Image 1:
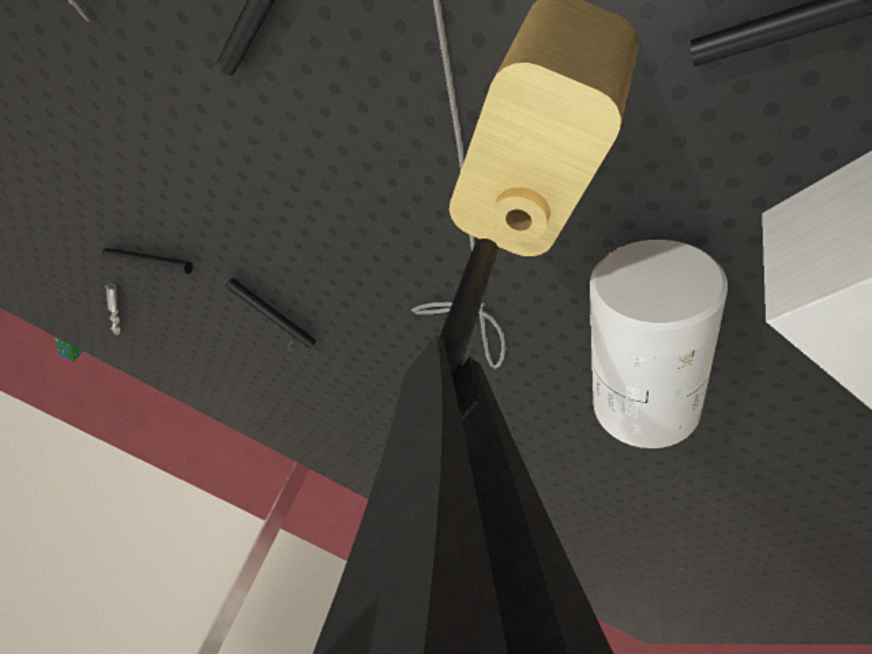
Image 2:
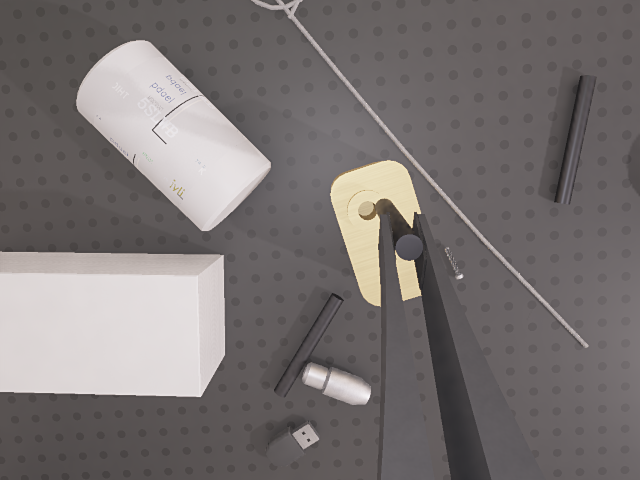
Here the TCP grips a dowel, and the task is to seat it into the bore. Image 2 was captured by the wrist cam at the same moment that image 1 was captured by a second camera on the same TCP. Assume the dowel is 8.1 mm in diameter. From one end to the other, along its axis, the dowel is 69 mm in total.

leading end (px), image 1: [486, 248]
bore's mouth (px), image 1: [518, 220]
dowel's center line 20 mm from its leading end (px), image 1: [471, 290]
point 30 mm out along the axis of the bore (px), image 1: [495, 283]
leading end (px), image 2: [384, 207]
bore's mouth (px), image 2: [367, 210]
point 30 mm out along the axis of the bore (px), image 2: [372, 217]
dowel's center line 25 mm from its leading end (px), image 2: [391, 218]
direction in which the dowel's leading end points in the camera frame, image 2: [0.03, -0.22, 0.97]
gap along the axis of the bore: 17.0 mm
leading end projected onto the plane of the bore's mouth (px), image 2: [380, 204]
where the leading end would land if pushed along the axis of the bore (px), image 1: [499, 214]
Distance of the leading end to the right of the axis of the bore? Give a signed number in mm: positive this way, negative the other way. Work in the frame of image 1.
-6.5
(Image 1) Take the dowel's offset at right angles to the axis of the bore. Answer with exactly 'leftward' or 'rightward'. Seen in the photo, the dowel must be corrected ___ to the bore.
rightward
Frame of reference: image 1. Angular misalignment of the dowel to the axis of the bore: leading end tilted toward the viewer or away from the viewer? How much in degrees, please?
away, 5°
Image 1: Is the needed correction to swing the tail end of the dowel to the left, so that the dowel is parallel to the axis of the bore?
yes
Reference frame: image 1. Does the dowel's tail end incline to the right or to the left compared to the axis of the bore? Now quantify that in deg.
right, 2°
